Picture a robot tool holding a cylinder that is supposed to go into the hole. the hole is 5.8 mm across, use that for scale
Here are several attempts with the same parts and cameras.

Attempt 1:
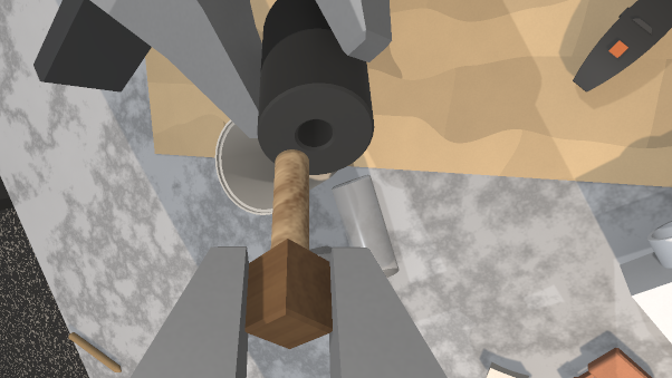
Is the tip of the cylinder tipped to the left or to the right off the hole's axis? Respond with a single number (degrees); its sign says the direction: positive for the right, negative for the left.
1

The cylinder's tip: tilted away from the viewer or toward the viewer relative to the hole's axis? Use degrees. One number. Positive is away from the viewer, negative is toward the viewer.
0

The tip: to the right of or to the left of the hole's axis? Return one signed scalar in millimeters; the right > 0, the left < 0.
-3.7

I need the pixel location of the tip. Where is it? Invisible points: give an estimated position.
(292, 162)

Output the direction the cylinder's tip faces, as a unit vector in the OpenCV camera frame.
[0.04, -0.87, 0.50]

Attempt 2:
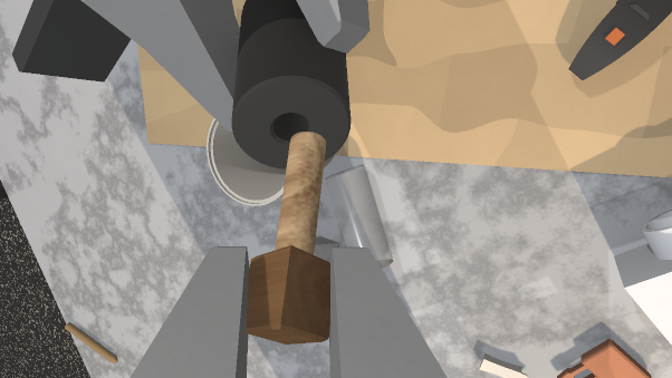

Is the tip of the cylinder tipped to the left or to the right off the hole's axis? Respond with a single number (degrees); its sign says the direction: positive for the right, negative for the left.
7

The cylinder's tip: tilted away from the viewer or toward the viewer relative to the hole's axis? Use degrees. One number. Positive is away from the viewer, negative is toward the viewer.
-12

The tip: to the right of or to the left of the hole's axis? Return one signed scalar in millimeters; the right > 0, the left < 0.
2.6

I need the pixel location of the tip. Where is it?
(308, 142)

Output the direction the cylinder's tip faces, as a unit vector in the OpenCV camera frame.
[0.13, -0.95, 0.28]

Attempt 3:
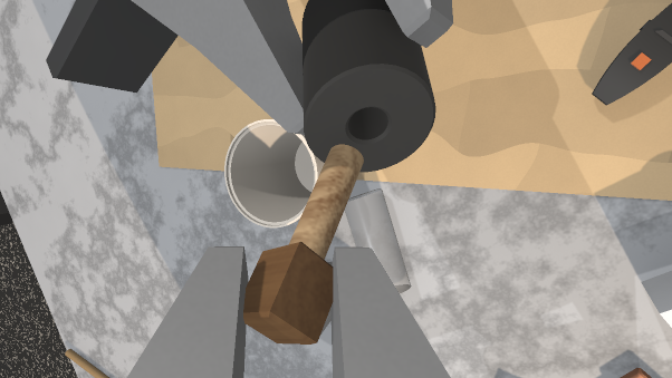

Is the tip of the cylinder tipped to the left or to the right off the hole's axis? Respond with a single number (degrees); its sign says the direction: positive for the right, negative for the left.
22

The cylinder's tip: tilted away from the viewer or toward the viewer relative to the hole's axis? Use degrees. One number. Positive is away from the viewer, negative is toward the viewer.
-5

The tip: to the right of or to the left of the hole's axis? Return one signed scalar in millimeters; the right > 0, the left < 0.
-3.6

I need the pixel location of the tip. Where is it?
(346, 157)

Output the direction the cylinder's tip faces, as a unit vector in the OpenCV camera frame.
[0.38, -0.86, 0.34]

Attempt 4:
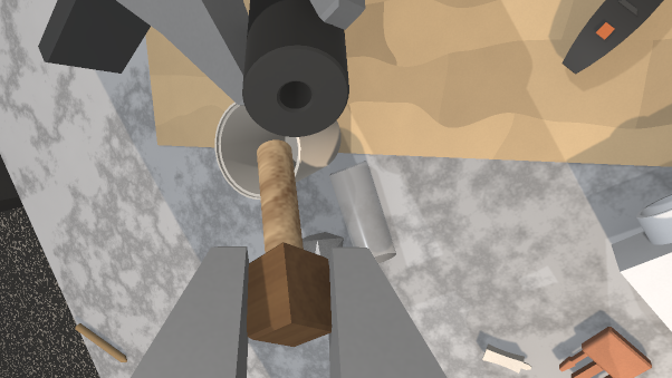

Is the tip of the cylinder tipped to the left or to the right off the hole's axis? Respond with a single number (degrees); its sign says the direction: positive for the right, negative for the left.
-6

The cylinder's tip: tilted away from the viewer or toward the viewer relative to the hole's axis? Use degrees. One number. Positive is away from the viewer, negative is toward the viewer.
-7

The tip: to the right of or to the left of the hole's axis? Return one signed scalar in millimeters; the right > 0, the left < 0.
-3.3

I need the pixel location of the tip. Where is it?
(274, 152)

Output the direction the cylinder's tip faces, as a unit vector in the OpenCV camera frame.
[-0.08, -0.92, 0.39]

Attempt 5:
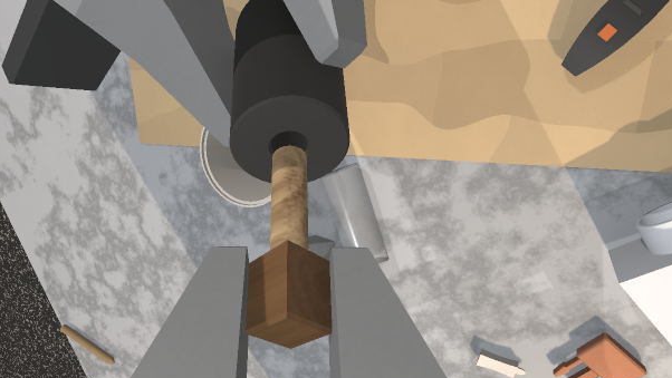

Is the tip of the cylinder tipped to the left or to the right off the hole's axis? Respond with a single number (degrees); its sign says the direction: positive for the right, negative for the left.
1

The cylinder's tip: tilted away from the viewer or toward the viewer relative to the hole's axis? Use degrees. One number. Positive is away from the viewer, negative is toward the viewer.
0

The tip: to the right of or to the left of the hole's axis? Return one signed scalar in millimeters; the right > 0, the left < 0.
0.0

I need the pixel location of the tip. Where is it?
(289, 158)

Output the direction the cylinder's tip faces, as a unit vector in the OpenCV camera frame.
[0.02, -0.89, 0.46]

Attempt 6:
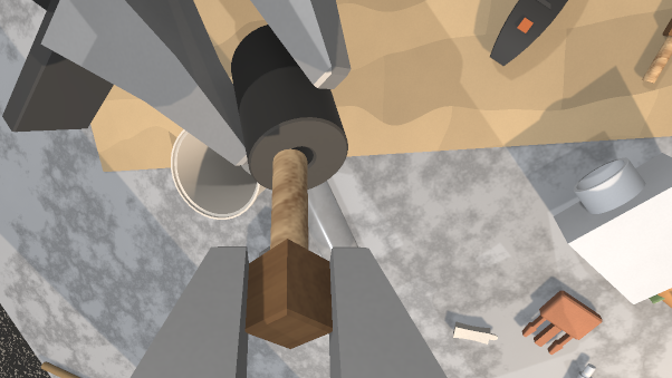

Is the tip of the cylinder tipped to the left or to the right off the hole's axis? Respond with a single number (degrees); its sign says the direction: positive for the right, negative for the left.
10

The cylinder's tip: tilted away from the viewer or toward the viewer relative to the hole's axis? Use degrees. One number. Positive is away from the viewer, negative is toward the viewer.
3

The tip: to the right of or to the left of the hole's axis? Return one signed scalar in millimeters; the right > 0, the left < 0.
-1.5

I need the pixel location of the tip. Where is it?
(290, 162)

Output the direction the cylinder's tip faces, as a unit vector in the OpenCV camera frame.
[0.03, -0.87, 0.50]

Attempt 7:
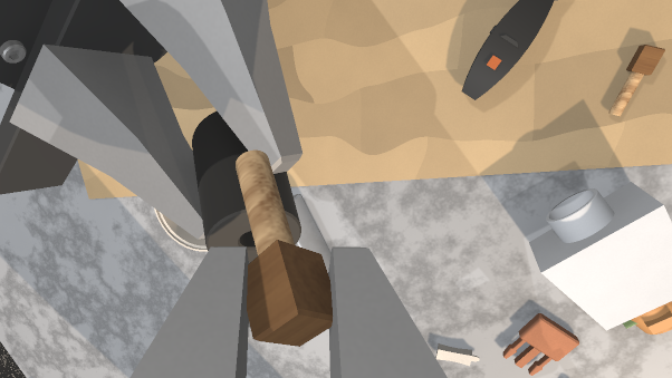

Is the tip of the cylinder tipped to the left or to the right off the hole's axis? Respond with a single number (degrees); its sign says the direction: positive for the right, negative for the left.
-2

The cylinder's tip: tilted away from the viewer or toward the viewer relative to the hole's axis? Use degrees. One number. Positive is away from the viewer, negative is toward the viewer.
0

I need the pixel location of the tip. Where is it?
(252, 163)

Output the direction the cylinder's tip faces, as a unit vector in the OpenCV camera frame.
[-0.22, -0.85, 0.48]

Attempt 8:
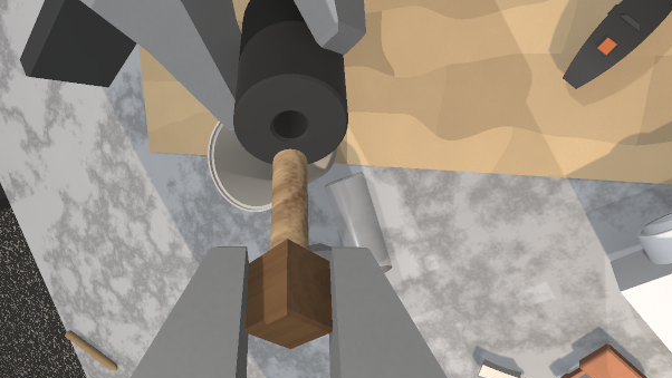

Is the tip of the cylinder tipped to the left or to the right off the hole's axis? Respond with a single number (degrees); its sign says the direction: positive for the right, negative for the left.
0

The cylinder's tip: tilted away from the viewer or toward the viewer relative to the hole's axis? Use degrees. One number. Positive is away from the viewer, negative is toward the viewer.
0

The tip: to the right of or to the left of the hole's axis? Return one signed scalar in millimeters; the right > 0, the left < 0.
0.0

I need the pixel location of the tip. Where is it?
(290, 162)

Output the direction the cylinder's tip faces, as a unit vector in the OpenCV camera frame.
[0.03, -0.87, 0.50]
